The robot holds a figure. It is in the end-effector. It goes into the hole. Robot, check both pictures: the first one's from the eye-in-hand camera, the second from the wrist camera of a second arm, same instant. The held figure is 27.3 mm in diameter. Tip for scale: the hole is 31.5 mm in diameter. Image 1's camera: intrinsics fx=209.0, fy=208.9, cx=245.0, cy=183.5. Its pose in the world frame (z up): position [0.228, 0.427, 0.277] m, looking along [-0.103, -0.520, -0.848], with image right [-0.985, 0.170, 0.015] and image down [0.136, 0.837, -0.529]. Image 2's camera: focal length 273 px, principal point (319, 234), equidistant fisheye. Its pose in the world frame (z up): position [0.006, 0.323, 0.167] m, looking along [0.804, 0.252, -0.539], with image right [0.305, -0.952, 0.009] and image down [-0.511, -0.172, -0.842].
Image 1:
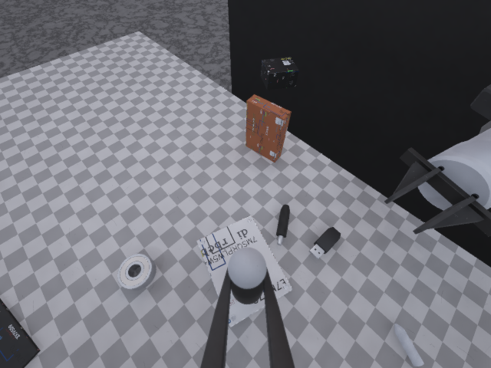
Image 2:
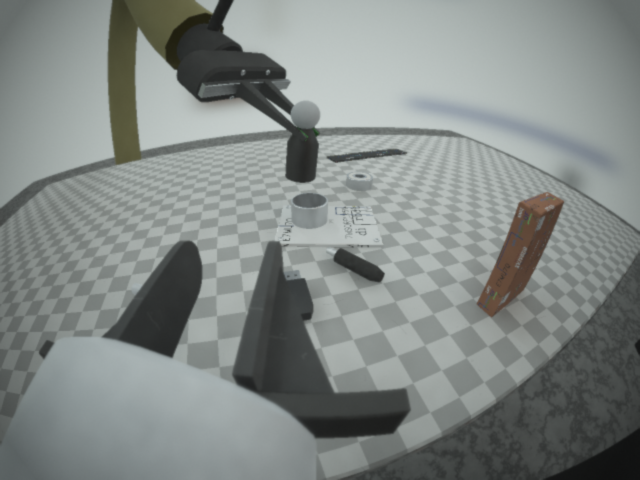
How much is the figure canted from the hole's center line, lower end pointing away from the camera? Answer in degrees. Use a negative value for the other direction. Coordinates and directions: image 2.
2

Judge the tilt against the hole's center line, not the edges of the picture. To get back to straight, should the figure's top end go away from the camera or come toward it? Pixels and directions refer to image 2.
Away

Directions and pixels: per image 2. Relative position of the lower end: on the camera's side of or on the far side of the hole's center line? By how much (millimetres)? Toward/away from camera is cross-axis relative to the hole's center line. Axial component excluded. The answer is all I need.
Far side, 3.5 mm

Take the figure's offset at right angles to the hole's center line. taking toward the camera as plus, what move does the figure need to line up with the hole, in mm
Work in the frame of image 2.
+3.5 mm

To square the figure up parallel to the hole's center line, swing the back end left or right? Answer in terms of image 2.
Left

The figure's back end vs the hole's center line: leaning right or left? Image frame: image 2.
Right

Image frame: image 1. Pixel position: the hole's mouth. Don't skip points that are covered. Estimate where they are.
(245, 278)

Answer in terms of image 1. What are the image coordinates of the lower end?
(247, 286)

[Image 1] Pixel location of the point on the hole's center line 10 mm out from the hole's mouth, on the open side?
(245, 277)

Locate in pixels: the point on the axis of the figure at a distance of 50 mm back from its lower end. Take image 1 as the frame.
(247, 269)

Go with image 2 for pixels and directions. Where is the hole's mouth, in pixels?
(309, 200)

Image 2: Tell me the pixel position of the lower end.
(300, 177)

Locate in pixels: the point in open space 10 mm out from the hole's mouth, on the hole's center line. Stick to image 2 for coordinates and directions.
(309, 190)

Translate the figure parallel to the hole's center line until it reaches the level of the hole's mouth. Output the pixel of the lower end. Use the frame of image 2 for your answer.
(300, 198)

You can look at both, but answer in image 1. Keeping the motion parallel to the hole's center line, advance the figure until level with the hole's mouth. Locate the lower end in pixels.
(246, 288)

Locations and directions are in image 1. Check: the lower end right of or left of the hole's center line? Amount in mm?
Right, 1.0 mm

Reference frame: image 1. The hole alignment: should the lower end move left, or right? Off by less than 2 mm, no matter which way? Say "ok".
ok
